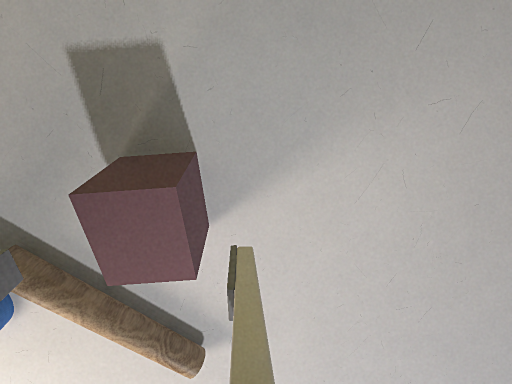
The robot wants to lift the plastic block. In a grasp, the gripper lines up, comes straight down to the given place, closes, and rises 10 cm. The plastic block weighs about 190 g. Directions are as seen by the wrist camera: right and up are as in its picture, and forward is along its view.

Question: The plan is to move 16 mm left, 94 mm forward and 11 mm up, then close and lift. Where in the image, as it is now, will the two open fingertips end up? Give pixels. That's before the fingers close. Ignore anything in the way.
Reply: [110, 214] and [221, 212]

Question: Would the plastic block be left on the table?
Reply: No.

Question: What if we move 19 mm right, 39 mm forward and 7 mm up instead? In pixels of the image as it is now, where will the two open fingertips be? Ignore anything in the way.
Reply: [119, 230] and [273, 227]

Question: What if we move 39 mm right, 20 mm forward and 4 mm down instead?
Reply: [140, 260] and [317, 257]

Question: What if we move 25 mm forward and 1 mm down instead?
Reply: [65, 250] and [236, 247]

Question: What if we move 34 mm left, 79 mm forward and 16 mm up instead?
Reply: [72, 208] and [193, 207]

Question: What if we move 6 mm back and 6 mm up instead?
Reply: [1, 252] and [229, 248]

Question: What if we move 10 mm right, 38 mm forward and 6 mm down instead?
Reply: [102, 255] and [256, 252]
